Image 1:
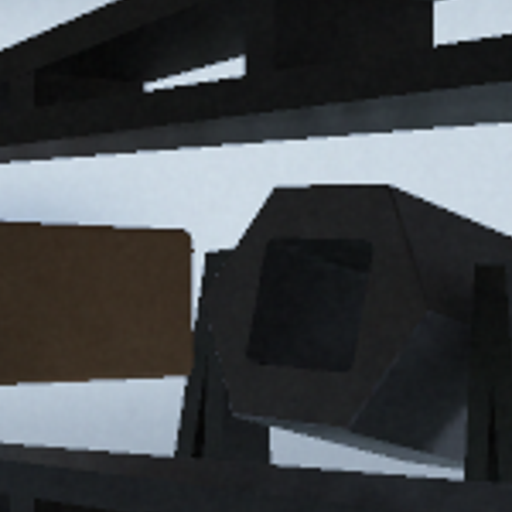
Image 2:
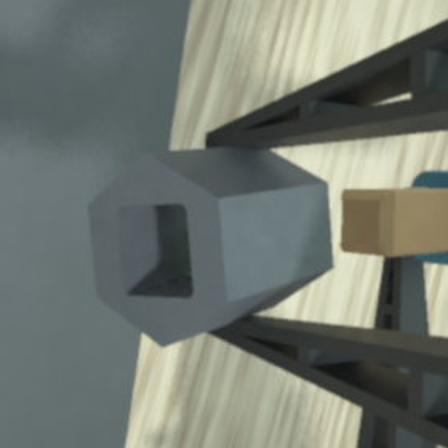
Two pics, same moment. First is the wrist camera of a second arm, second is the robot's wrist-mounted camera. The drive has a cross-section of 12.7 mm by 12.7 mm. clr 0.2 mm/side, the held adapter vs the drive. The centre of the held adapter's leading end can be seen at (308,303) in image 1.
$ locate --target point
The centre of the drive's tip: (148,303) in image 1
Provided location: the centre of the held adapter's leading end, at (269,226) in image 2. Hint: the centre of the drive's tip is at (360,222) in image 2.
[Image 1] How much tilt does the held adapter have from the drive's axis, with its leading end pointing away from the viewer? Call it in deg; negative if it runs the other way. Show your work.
Leading end at (308,303)
20 mm back along its center line: (424,342)
If it were straight, that would be at (414,303)
The difference has a component of 12.0 px toward the viewer
At about 8.56 px/mm, that's 12.0 / 8.56 = 1.4 mm
Its back end leans asin(1.4 / 20) = 4° that way, so its leading end points away from the viewer
=> 4
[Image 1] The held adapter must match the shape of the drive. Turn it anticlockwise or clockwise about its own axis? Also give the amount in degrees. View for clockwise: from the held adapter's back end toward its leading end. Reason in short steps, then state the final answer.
Across its leading end, its midline runs from (286,423) to (329,184)
Matched to the drive, that would run from (292,423) to (323,184)
So it's rolled about 3° anticlockwise
=> 3° clockwise
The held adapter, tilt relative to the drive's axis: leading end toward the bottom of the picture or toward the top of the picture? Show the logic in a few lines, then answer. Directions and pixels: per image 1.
Leading end at (308,303)
20 mm back along its center line: (424,342)
If it were straight, that would be at (414,303)
The difference has a component of 39.2 px toward the bottom of the picture
At about 9.42 px/mm, that's 39.2 / 9.42 = 4.2 mm
Its back end leans asin(4.2 / 20) = 12° that way, so its leading end points toward the top of the picture
=> up
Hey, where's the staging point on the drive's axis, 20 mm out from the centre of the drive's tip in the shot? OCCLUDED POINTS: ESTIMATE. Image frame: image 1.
(278,303)
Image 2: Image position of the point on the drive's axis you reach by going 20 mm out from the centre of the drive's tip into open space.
(289,225)
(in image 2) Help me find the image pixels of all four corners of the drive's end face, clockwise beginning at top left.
(339,194), (383,195), (382,251), (338,247)
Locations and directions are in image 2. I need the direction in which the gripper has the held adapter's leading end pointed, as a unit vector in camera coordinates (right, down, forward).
[0.59, -0.12, 0.80]
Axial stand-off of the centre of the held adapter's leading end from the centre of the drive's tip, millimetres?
25.1 mm
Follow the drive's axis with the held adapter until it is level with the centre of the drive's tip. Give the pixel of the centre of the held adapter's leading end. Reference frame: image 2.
(360,222)
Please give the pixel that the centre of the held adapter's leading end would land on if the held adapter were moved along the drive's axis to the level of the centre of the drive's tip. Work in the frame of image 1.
(148,303)
